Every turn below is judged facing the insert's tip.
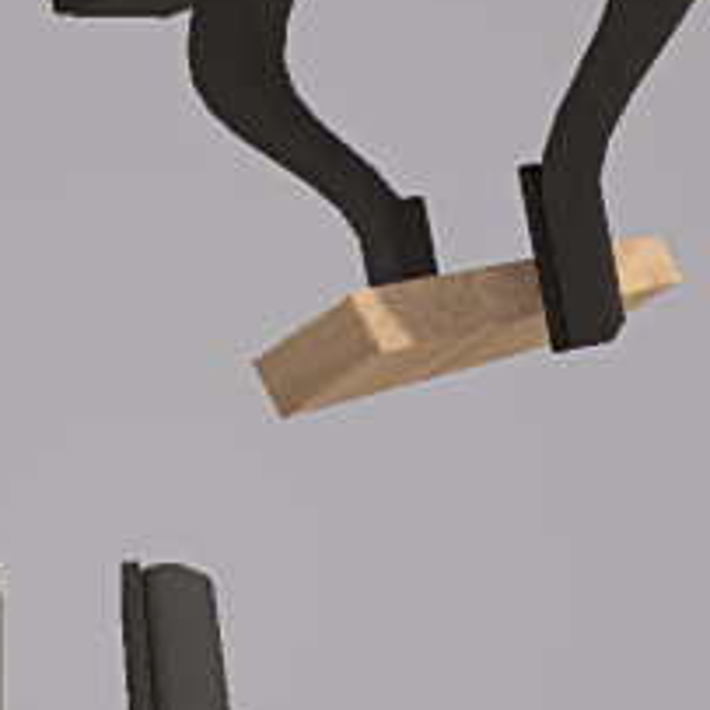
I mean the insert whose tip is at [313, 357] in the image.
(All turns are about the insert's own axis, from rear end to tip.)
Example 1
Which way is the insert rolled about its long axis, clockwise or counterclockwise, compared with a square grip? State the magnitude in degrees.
19.2 degrees counterclockwise
